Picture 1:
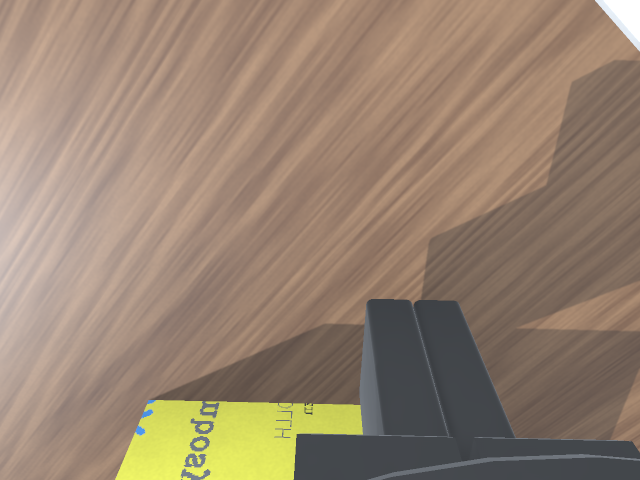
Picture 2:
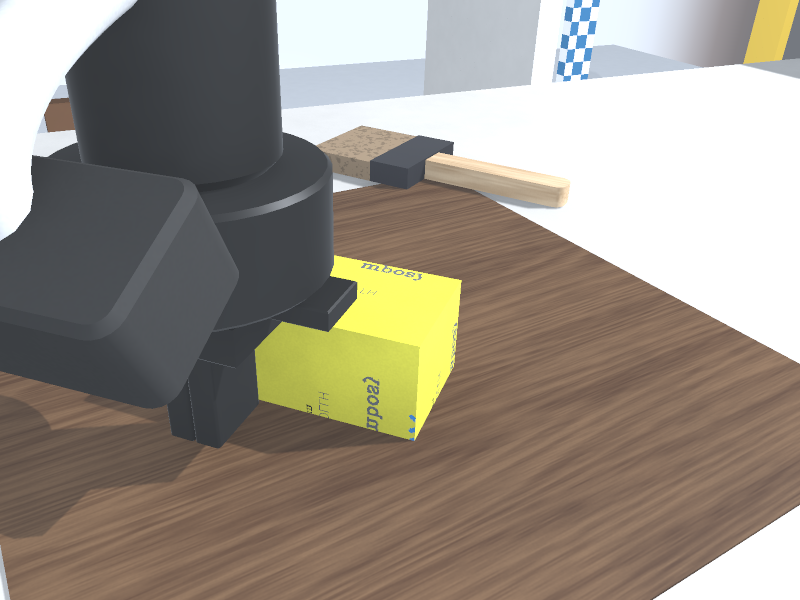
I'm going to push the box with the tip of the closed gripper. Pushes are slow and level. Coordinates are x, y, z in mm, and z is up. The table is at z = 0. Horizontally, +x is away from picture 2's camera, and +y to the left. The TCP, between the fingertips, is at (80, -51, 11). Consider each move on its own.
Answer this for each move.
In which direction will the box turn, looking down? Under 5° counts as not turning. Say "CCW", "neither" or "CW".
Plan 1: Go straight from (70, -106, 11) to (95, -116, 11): CCW
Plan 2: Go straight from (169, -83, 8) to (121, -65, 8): CCW
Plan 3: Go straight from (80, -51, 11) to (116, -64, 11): CW
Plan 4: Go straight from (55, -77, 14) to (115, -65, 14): CW
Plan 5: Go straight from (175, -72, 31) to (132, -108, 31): CW
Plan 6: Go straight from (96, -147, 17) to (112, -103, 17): neither
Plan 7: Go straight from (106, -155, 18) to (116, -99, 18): neither
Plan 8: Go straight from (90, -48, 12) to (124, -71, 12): CW
